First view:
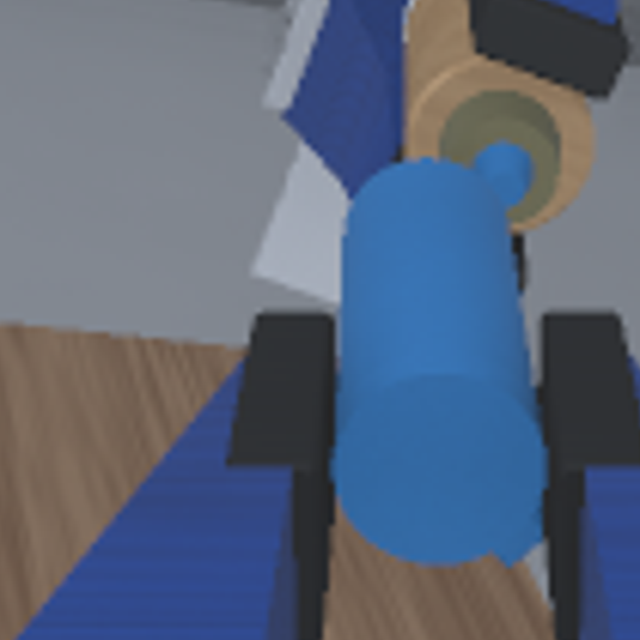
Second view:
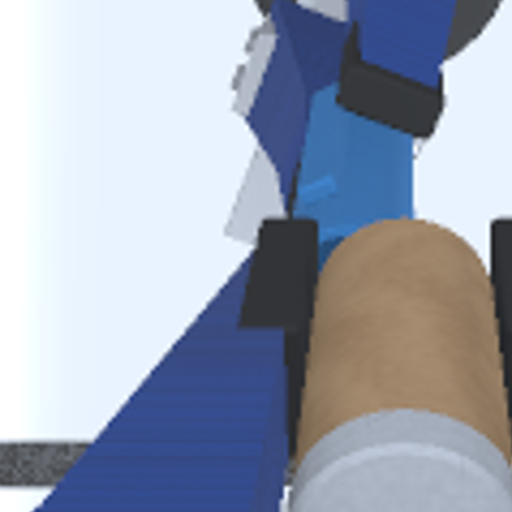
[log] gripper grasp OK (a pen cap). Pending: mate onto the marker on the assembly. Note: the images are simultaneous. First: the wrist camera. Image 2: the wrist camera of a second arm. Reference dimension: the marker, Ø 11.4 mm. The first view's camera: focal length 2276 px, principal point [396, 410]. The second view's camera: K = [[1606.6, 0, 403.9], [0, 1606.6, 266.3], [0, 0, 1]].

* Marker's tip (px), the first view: [505, 190]
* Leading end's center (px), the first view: [426, 236]
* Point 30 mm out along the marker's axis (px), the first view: [520, 311]
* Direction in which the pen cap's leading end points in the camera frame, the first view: [-0.01, -0.40, 0.91]
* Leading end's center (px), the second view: [348, 289]
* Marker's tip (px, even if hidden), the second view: [404, 250]
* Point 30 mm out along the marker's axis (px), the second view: [404, 160]
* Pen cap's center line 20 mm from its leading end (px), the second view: [353, 221]
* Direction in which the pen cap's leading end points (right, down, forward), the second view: [0.00, 0.40, -0.92]
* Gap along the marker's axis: 1.1 mm
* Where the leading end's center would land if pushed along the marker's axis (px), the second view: [347, 293]
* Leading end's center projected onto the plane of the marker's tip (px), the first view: [426, 232]
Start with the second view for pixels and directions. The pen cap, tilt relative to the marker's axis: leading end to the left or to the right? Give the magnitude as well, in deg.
0 deg
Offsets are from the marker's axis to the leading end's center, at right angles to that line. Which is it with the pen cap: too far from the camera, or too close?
Too far from the camera, 5.4 mm.
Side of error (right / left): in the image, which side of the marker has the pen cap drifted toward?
Left
